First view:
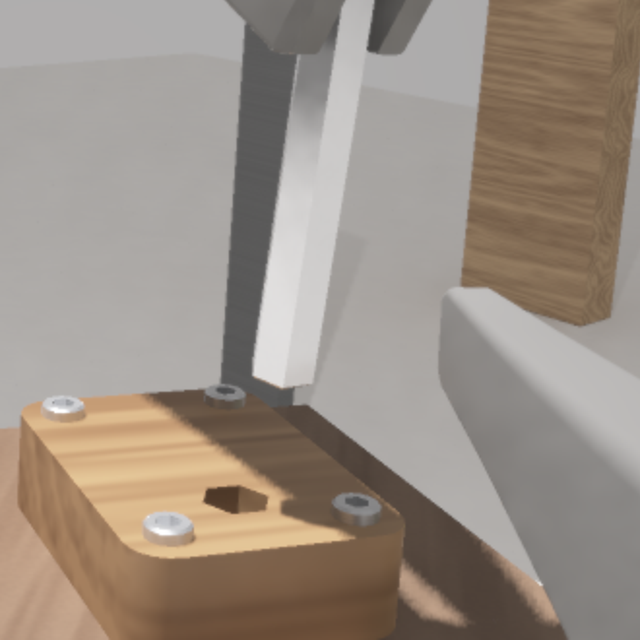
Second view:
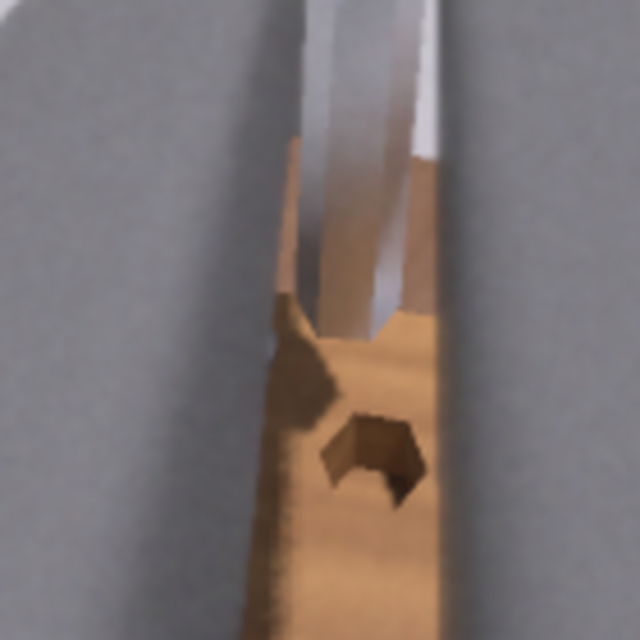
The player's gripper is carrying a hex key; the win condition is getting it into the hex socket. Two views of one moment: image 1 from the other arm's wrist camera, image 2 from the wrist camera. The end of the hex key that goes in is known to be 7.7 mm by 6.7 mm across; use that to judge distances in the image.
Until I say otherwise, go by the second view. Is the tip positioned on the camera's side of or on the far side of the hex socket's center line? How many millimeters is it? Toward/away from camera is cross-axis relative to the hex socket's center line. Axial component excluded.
Far side, 3.9 mm
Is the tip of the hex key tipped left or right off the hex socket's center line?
Left
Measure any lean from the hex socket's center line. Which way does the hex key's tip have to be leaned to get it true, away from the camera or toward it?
Away
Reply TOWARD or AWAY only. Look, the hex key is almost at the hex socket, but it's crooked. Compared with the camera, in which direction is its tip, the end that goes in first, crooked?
TOWARD
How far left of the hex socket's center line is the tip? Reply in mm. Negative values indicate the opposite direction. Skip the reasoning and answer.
2.4
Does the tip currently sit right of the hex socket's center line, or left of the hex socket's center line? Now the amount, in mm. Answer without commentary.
Left, 2.4 mm
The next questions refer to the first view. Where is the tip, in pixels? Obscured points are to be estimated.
x=281, y=375
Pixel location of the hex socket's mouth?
x=235, y=499
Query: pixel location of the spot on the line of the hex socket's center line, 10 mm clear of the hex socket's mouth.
x=241, y=418
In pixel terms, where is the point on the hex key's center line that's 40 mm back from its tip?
x=333, y=37
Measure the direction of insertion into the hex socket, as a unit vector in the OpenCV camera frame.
[-0.04, 0.98, 0.20]
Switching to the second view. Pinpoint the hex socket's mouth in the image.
x=373, y=462
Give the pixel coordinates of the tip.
x=346, y=305
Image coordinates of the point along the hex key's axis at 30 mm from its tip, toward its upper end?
x=365, y=13
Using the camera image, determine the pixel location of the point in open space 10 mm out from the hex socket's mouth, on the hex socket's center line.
x=376, y=399
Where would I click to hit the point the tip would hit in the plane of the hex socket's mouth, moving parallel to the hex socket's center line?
x=344, y=412
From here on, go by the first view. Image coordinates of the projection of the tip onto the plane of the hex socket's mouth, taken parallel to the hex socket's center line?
x=271, y=509
